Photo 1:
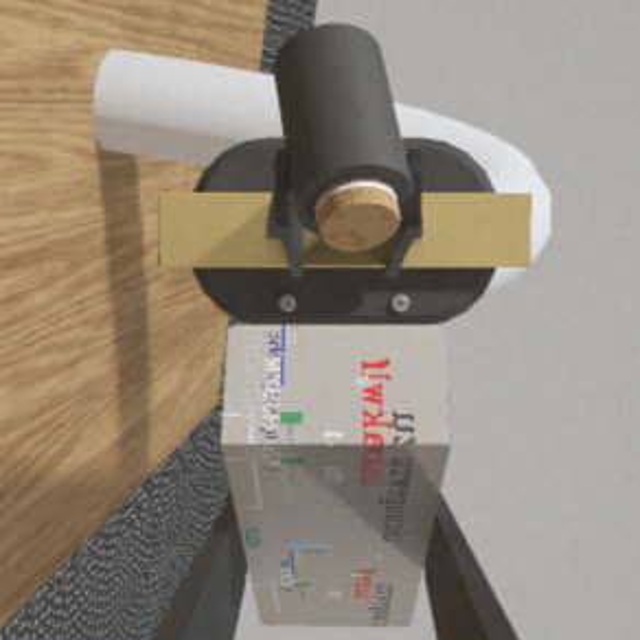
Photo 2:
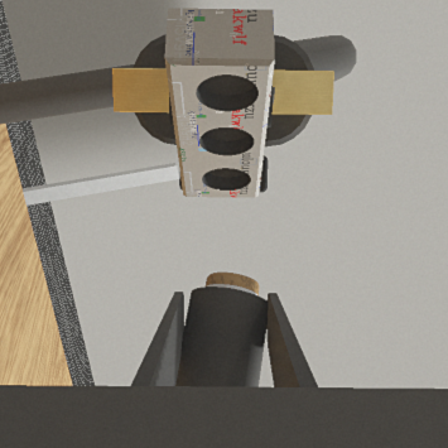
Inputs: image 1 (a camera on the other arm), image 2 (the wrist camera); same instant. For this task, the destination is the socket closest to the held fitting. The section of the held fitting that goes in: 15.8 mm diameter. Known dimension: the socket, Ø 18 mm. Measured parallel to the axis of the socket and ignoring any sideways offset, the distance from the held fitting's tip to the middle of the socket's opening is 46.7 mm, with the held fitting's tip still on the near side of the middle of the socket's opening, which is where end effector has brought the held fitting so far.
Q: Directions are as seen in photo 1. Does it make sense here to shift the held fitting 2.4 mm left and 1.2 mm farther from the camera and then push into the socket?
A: Not yet. Tilt the held fitting's tail end 8.7 degrees right, pivoting on its leading end. Then make that move, and guide it straight in.
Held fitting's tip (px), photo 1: [359, 227]
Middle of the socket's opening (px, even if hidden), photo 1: [348, 452]
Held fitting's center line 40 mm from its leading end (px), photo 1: [329, 73]
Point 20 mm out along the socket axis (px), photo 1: [347, 351]
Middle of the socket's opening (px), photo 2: [226, 142]
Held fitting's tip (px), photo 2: [233, 280]
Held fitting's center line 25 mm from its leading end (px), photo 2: [219, 366]
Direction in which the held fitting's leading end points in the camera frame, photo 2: [0.16, -0.90, 0.42]
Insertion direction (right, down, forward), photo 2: [0.00, -0.90, 0.43]
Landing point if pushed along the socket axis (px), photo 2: [234, 144]
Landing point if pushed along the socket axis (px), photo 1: [362, 449]
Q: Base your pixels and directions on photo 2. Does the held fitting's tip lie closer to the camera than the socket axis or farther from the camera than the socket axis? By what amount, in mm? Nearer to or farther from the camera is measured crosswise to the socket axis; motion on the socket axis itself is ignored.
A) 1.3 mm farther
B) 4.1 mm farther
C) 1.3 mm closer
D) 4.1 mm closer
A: A
